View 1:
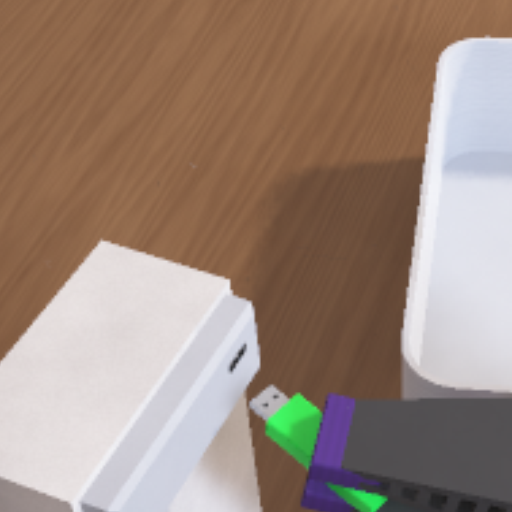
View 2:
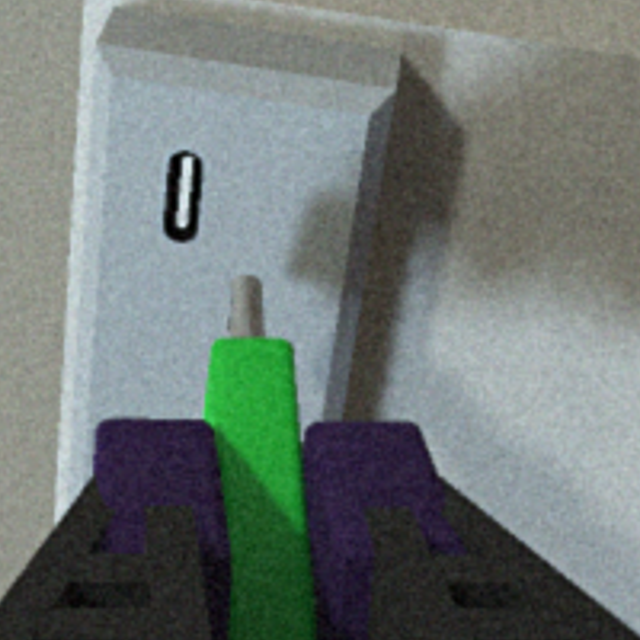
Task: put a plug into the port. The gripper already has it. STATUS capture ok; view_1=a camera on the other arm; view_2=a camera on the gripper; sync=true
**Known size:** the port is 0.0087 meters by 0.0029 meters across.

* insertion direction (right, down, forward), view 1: [-0.92, -0.27, 0.27]
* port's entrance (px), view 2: x=183, y=197
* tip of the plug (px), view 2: x=241, y=306
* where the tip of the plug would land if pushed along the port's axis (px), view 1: x=232, y=386
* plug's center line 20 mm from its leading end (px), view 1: x=321, y=445
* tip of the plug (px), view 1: x=260, y=395
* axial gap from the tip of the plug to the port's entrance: 8 mm

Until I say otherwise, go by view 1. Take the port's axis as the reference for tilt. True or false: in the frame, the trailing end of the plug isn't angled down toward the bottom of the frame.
False

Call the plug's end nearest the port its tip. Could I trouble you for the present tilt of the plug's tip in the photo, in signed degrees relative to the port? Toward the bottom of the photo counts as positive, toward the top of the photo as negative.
-20°
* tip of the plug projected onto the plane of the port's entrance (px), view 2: x=255, y=251
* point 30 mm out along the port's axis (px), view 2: x=101, y=442
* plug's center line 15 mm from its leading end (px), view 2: x=251, y=477
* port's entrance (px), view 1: x=237, y=358
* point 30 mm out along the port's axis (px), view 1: x=349, y=394

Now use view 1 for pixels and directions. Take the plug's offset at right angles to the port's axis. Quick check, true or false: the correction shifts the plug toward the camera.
True

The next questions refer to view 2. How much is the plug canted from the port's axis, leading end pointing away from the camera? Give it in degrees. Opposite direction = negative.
-14

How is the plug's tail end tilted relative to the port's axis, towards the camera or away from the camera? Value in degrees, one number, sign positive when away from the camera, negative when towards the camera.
14

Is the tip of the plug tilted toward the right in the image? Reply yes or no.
no

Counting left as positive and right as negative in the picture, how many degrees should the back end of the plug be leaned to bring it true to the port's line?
14°
